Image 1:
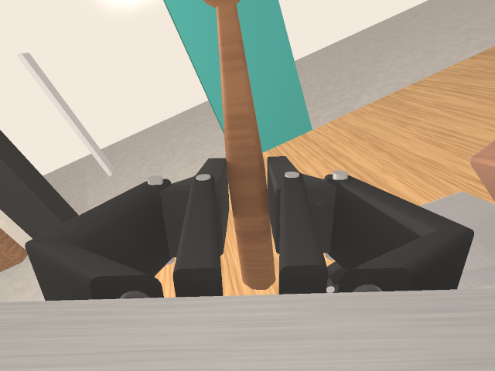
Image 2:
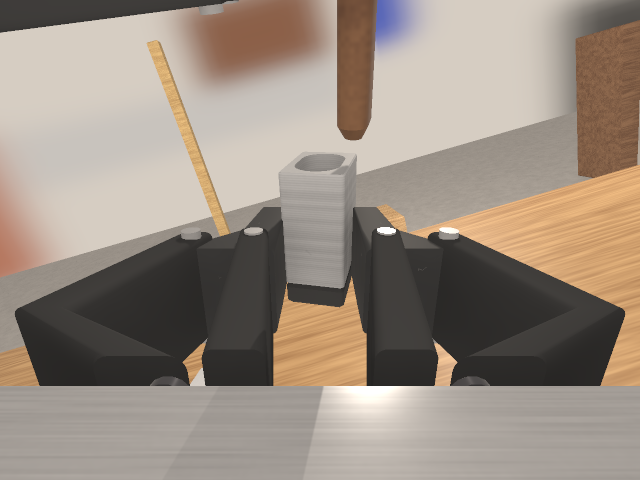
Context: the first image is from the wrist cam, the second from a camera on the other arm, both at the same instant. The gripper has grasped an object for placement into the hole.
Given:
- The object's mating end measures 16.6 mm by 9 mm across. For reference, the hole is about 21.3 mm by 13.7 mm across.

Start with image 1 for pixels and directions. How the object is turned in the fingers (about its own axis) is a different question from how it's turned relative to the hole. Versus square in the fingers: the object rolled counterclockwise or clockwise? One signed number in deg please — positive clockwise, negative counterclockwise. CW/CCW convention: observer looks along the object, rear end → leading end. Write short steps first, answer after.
Across its leading end, its midline runs from [249, 285] to [269, 286]
Square in the fingers, that would run from [249, 287] to [269, 285]
So it's rolled about 12° clockwise
Answer: +12

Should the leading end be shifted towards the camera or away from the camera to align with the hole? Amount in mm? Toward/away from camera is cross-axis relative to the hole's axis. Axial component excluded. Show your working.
Image 1: leading end at [259, 286], hole at [274, 310]
Image 2: leading end at [354, 134], hole at [320, 161]
Let g be the gap along the axis, d the offset away from image 1's camera, and s the offset to the right in image 1
s ≈ -3.5 mm
In image 1 it looks 12.4 mm out along the axis: 0.73 g + 0.68 d + 0.01 s = 12.4
In image 2 it looks 10.4 mm across the axis (right is positive): 0.99 d + 0.11 s = 10.4
Solving: g = 6.9 mm, d = 10.9 mm
Answer: towards, 10.9 mm

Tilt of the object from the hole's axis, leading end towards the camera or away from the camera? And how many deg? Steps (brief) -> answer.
Leading end at [259, 286]
50 mm back along its center line: [248, 191]
If it were straight, that would be at [231, 194]
The difference has a component of 0.9 px towards the camera
At about 0.74 px/mm, that's 0.9 / 0.74 = 1.2 mm
Its rear end leans asin(1.2 / 50) = 1° that way, so its leading end points away from the camera
Answer: away, 1°

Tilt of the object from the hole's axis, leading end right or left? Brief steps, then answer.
Leading end at [259, 286]
50 mm back along its center line: [248, 191]
If it were straight, that would be at [231, 194]
The difference has a component of 16.7 px right
At about 2.29 px/mm, that's 16.7 / 2.29 = 7.3 mm
Its rear end leans asin(7.3 / 50) = 8° that way, so its leading end points left
Answer: left
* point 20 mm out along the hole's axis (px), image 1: [264, 275]
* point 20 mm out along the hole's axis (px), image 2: [319, 90]
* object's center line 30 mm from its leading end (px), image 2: [357, 19]
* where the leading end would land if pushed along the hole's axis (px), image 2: [353, 157]
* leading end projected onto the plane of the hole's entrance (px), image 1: [263, 297]

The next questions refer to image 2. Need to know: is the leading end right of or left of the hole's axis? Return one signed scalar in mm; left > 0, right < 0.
-10.2
